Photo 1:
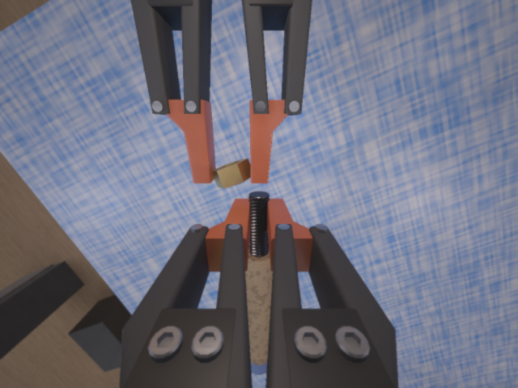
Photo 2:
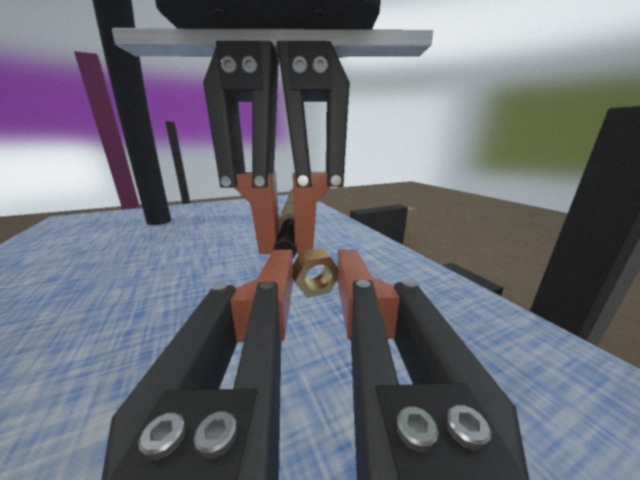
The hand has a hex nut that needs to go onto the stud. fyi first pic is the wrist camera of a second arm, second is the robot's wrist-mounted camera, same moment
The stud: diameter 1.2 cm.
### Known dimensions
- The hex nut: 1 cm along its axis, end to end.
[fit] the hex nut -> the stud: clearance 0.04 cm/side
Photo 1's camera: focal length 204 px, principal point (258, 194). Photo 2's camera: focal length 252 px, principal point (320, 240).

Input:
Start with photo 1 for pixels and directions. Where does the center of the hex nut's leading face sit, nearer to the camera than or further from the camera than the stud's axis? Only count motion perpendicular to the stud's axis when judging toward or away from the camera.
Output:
Further

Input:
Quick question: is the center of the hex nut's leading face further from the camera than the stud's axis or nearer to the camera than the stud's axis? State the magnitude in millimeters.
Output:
Further, 7 mm

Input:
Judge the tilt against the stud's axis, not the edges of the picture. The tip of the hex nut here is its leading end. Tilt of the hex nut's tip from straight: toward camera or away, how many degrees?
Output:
Toward, 3°

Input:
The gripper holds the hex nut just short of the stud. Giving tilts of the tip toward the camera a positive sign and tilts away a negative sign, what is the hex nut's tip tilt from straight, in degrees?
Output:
+3°

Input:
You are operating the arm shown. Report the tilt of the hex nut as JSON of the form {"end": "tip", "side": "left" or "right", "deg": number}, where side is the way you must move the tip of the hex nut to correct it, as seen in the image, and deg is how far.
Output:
{"end": "tip", "side": "left", "deg": 19}

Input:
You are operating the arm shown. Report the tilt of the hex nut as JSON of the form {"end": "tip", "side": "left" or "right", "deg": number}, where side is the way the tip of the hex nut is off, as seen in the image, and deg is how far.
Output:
{"end": "tip", "side": "right", "deg": 19}
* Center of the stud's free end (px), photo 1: (259, 194)
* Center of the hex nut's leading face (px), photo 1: (236, 181)
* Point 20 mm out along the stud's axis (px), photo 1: (259, 157)
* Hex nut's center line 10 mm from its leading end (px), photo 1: (229, 165)
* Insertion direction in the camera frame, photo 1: [0.00, 0.95, 0.31]
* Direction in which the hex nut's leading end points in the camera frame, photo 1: [0.33, 0.91, 0.27]
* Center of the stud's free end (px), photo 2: (284, 251)
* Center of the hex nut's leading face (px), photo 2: (311, 267)
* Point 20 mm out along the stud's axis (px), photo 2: (279, 271)
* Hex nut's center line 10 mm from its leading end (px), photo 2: (318, 277)
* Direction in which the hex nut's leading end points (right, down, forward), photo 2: [-0.35, -0.37, 0.86]
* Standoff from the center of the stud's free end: 5 mm
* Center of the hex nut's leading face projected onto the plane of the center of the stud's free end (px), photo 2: (311, 261)
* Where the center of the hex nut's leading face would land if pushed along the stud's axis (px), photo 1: (236, 190)

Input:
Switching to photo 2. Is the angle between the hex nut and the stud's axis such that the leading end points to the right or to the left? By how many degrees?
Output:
Left, 19°

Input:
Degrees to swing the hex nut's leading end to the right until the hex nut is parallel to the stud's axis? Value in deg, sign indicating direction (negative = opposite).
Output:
19

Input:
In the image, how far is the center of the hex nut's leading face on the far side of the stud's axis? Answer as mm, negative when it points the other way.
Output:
4

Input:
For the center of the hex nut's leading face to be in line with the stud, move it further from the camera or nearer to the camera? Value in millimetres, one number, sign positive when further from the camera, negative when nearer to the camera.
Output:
-4
